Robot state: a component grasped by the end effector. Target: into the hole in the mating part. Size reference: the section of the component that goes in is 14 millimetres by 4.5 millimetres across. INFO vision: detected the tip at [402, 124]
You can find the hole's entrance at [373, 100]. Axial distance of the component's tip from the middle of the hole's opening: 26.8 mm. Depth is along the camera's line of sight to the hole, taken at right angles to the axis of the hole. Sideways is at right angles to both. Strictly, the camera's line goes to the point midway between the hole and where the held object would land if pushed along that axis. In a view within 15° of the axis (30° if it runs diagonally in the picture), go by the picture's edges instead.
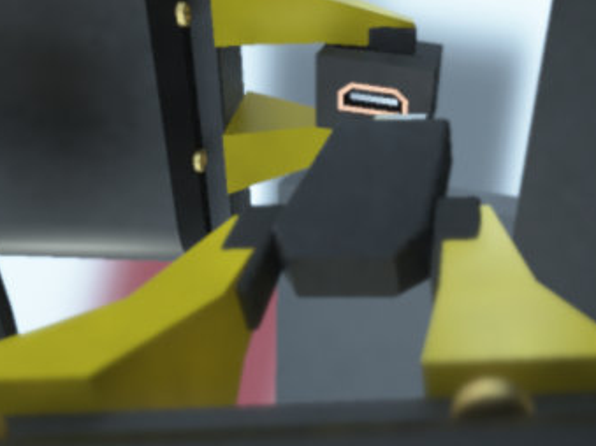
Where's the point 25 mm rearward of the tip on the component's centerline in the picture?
[380, 183]
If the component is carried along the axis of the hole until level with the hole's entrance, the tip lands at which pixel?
[419, 80]
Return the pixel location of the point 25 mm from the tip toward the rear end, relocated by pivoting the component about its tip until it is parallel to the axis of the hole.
[380, 183]
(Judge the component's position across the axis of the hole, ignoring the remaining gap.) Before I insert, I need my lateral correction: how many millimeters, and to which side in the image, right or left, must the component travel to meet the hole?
7.8 mm, left
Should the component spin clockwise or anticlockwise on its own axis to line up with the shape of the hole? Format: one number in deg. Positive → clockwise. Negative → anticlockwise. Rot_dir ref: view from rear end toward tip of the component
+10
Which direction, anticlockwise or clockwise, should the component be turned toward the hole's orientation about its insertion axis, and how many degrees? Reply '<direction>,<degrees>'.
clockwise,10
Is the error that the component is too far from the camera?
No
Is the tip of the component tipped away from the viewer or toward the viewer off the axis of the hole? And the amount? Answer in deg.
0 degrees
